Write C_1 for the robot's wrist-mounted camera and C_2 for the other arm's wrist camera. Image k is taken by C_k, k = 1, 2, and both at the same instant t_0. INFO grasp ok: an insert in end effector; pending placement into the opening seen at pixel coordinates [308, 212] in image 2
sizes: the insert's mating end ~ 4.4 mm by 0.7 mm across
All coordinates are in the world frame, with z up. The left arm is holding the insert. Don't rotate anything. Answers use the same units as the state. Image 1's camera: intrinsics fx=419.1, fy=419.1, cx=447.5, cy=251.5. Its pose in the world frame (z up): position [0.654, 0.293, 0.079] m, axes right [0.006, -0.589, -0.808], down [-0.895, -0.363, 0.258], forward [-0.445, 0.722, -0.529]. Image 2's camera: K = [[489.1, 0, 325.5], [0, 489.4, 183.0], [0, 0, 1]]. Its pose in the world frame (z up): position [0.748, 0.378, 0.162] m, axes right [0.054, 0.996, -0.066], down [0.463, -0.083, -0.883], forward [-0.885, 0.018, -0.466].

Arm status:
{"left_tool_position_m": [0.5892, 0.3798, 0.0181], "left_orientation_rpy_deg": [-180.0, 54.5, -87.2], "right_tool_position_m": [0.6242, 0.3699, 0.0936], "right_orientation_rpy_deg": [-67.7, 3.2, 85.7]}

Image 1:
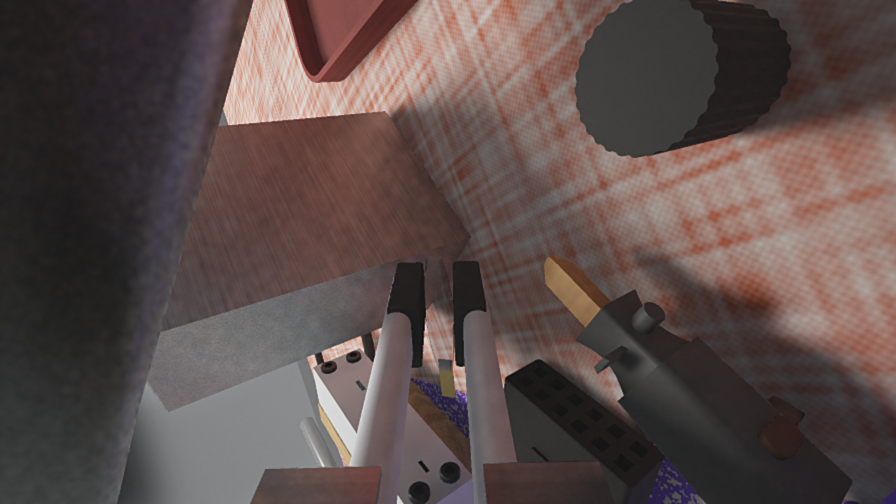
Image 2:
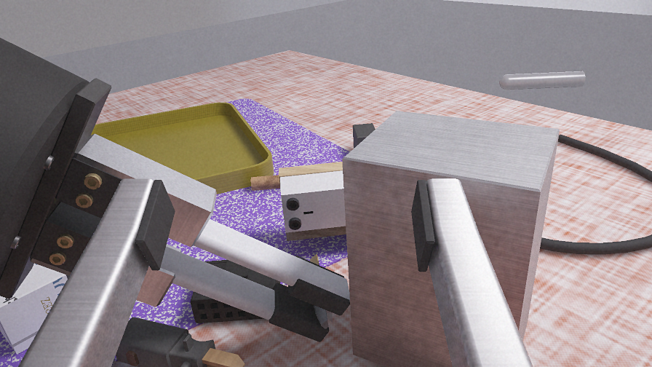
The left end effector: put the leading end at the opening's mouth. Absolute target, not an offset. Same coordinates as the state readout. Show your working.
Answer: Now at [0.5892, 0.3798, 0.0181]
Move by [-0.0242, -0.0010, 0.0109]
x: 0.5892 - 0.0242 = 0.5650
y: 0.3798 - 0.0010 = 0.3788
z: 0.0181 + 0.0109 = 0.0290
Final answer: [0.5650, 0.3788, 0.0290]
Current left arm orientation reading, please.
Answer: [-180.0, 54.5, -87.2]
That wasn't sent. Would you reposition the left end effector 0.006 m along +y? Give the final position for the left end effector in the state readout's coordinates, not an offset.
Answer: [0.5892, 0.3858, 0.0181]
